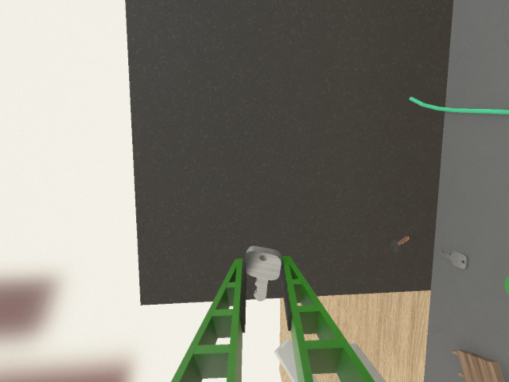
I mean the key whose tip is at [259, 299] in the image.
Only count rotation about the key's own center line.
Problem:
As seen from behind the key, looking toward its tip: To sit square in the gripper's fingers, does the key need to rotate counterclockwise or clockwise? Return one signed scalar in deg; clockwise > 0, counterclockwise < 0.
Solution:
-13
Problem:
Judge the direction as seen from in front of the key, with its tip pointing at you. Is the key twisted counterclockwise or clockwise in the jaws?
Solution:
counterclockwise
